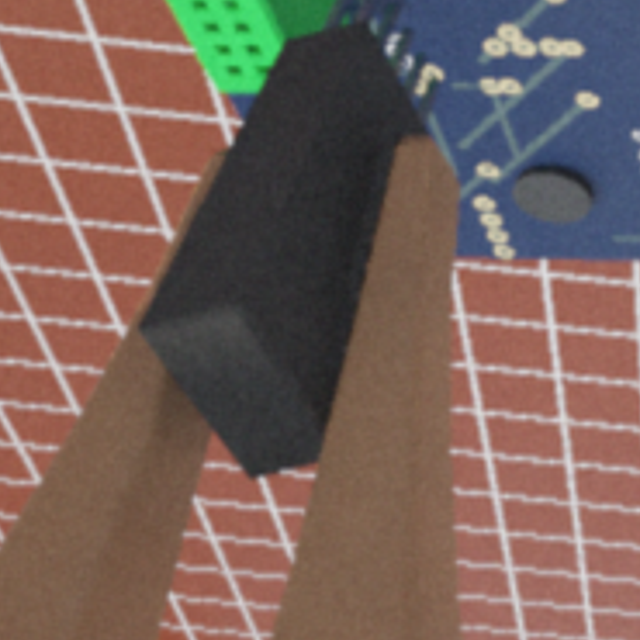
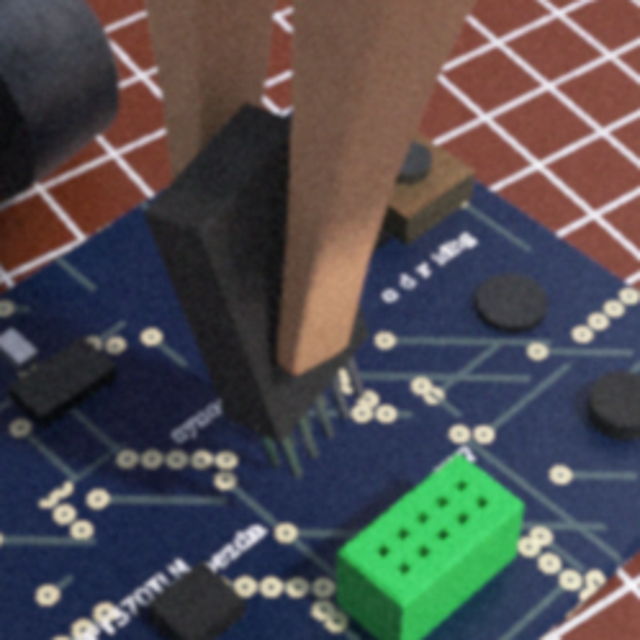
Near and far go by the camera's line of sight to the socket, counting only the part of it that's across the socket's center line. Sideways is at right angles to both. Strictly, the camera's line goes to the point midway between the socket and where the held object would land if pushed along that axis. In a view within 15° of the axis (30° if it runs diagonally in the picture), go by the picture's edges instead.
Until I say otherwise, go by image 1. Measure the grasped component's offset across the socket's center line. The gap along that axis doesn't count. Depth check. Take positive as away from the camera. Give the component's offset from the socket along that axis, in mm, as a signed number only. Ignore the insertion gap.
-8.9
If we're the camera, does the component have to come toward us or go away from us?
away from us
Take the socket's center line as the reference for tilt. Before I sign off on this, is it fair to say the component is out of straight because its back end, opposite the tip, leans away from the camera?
No
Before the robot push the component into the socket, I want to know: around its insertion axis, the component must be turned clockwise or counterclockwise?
Clockwise
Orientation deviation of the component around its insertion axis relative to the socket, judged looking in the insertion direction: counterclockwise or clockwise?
counterclockwise
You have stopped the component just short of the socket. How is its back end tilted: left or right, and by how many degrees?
Right, 2°
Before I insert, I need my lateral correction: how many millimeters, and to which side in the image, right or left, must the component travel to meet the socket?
11.1 mm, left
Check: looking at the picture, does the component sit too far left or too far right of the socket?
Too far right
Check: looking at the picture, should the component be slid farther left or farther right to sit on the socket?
Farther left
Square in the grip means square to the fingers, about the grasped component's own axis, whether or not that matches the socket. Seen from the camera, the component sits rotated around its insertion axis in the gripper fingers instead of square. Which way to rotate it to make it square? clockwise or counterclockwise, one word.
clockwise
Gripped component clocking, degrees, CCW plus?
+10°
